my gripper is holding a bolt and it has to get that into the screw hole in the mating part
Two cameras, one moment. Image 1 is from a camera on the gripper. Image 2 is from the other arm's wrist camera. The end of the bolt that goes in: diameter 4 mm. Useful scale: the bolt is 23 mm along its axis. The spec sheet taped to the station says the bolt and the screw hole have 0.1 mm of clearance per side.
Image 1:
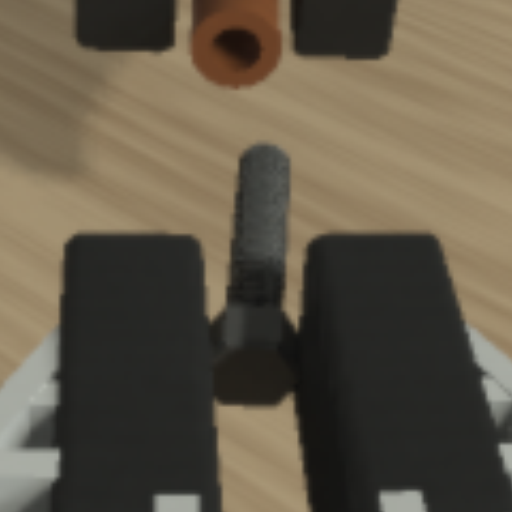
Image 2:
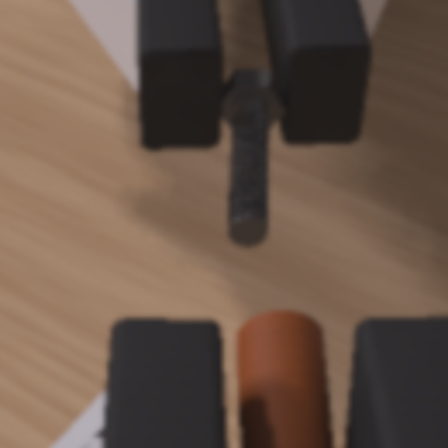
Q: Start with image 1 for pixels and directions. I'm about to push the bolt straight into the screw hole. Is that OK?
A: No. Tilt the bolt's back end 4° to the right and 4° toward the viewer, pivoting on its tip. Shift the bolt 2.1 mm to the left and 1.7 mm toward the viewer. Then guide it straight in.
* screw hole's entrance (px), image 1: (235, 49)
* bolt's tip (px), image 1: (264, 162)
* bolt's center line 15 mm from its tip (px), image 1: (255, 298)
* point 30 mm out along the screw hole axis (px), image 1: (237, 278)
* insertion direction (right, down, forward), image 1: [0.04, -0.42, 0.91]
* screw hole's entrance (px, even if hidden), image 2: (279, 338)
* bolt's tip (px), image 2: (247, 233)
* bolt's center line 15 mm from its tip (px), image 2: (250, 134)
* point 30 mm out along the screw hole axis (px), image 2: (263, 108)
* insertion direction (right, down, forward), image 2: [0.01, 0.62, -0.79]
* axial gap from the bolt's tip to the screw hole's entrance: 14.0 mm
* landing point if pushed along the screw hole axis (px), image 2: (253, 350)
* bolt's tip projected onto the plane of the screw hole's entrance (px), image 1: (261, 67)
